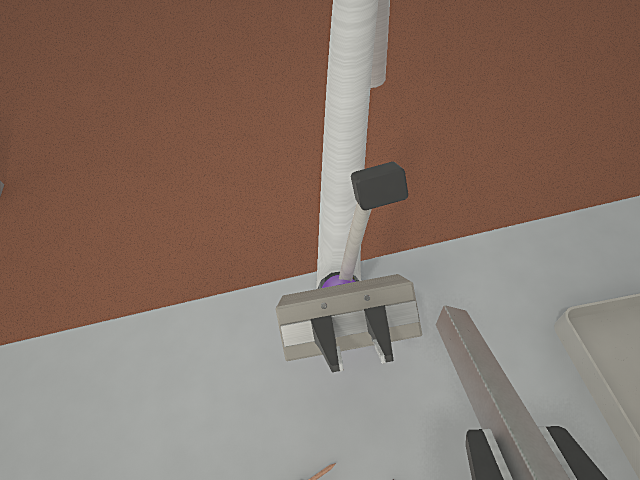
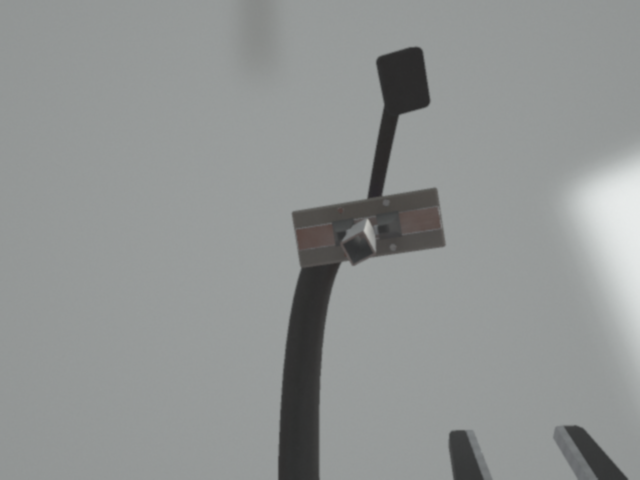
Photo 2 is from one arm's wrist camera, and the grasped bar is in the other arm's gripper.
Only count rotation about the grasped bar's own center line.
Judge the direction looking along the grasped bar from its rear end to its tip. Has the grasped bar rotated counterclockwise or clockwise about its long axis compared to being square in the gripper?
Clockwise
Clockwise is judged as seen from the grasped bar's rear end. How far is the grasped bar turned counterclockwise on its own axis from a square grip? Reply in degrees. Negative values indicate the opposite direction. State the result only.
-19
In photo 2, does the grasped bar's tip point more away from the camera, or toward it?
Toward
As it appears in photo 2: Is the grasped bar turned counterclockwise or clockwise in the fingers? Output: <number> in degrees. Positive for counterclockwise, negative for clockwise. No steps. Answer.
19
